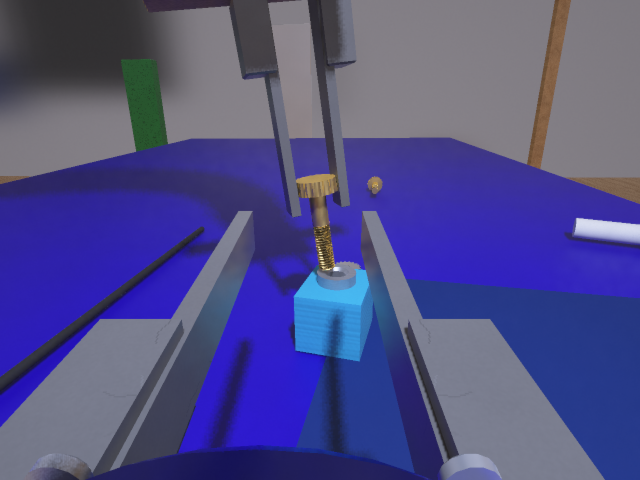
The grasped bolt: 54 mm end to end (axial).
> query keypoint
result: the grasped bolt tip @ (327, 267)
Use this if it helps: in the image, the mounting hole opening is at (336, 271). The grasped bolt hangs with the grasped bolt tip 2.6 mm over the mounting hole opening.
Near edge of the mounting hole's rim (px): (336, 275)
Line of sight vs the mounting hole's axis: 66°
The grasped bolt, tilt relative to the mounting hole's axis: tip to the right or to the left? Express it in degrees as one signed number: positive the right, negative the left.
7
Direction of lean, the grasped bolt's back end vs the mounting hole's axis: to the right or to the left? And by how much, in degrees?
Left, 7°
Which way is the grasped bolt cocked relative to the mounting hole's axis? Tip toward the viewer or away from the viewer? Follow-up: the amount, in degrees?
0°
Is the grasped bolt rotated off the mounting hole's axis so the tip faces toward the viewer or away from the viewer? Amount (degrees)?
0°
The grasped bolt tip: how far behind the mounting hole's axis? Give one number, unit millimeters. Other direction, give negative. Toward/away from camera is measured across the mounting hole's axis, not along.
0.7
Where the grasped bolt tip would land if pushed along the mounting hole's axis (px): (327, 271)
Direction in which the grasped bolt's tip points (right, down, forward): [0.13, 0.93, 0.33]
